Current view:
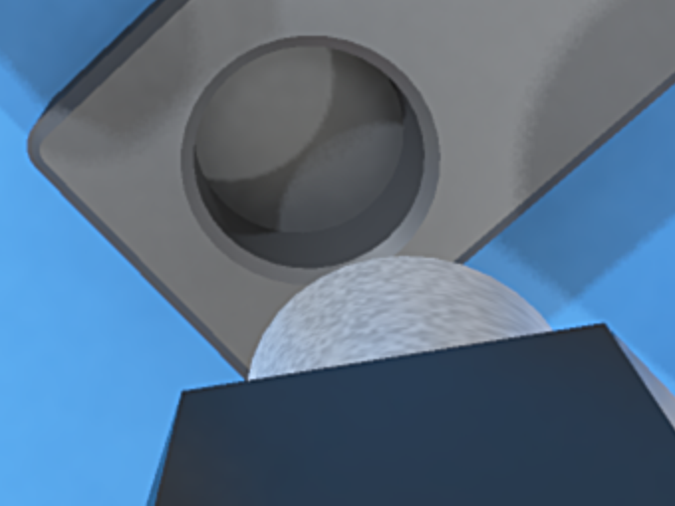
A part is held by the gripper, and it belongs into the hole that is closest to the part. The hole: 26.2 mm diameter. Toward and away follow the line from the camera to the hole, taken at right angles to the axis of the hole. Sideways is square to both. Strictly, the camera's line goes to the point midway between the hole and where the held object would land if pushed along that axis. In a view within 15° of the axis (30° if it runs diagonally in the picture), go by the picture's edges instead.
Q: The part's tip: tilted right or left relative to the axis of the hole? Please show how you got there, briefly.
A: Tip at (409, 412)
10 mm back along its center line: (423, 483)
If it were straight, that would be at (437, 483)
The difference has a component of 13.2 px left
At about 14.72 px/mm, that's 13.2 / 14.72 = 0.9 mm
Its back end leans asin(0.9 / 10) = 5° that way, so its tip points right
Final answer: right

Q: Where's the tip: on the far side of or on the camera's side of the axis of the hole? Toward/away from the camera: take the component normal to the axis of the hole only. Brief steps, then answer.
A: Tip at (409, 412), hole at (309, 162)
Gap along the axis ≈ 40.2 mm
Pushed straight in, it lands at (342, 240)
Its miss has a component of 84.5 px away from the camera
Scale that way ≈ 8.56 px/mm
Offset = 84.5 / 8.56 = 9.9 mm
Final answer: far side
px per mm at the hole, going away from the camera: 8.6
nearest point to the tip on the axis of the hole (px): (362, 299)
